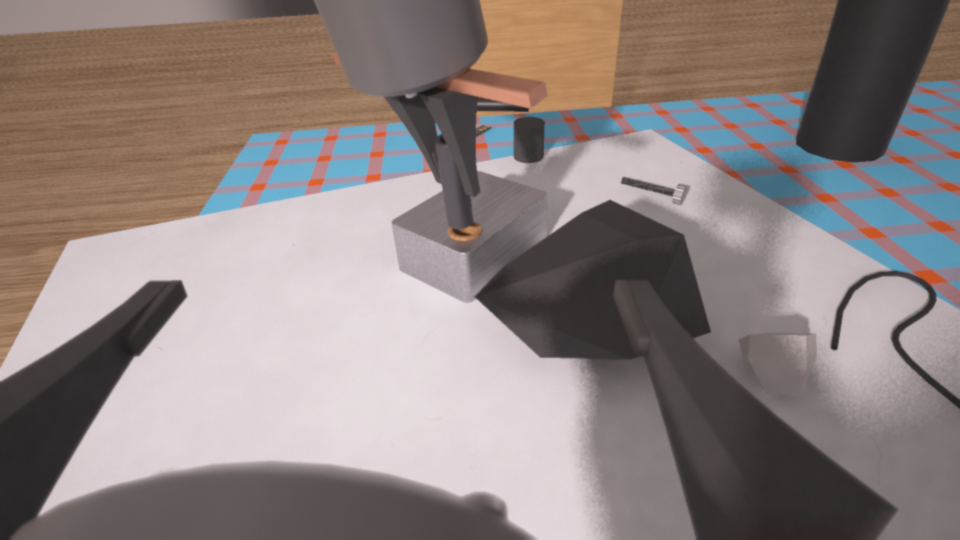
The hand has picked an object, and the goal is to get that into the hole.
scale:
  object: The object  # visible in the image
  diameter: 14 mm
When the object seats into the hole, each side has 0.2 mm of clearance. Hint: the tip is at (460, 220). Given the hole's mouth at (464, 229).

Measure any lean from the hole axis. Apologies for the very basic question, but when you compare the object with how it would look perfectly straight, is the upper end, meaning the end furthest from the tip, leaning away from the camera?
No
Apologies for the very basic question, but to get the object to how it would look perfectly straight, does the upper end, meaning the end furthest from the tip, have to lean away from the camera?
Yes
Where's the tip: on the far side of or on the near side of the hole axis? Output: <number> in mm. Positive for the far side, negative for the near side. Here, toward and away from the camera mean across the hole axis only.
-5.3
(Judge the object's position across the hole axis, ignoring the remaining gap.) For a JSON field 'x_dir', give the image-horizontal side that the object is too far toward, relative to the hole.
left
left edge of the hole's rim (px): (451, 229)
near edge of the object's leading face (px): (460, 229)
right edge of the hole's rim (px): (477, 228)
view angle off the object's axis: 52°
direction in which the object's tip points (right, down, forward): [0.08, 0.72, 0.69]
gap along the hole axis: 8.5 mm
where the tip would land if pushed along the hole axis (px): (461, 234)
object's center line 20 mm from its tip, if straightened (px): (457, 187)
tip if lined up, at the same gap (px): (464, 215)
